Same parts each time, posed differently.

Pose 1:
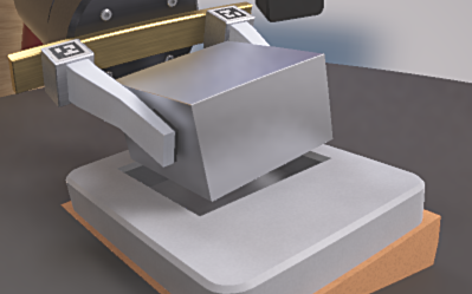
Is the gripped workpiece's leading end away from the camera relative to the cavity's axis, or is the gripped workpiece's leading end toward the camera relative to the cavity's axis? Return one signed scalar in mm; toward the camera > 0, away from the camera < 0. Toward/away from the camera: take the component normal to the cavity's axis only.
1.0

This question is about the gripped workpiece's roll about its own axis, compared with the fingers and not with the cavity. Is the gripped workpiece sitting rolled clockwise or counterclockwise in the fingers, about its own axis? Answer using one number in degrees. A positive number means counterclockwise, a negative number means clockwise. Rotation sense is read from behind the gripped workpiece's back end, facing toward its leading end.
0

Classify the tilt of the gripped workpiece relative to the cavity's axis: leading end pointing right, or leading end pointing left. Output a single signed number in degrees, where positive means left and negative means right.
-3

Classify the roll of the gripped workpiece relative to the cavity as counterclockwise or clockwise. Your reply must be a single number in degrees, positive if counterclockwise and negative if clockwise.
0

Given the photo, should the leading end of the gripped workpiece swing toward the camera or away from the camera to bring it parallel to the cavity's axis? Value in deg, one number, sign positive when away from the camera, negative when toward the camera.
-3
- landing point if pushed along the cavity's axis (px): [229, 162]

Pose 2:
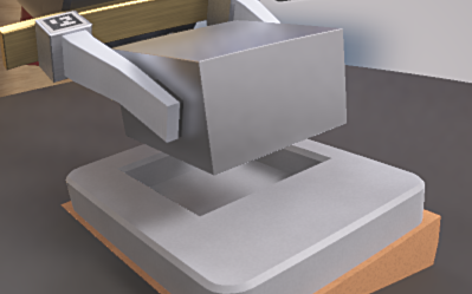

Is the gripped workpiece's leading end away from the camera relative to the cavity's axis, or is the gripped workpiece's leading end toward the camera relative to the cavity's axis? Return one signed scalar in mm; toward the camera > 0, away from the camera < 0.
14.3

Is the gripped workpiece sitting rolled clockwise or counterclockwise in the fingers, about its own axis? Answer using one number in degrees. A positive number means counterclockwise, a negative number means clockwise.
0

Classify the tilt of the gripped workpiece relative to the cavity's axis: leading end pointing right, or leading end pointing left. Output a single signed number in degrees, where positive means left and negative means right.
0

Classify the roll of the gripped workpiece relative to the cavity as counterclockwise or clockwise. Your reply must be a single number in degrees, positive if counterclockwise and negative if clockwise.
0

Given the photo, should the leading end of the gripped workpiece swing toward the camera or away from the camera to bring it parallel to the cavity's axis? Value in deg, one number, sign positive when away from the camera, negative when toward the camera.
0
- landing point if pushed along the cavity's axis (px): [237, 175]
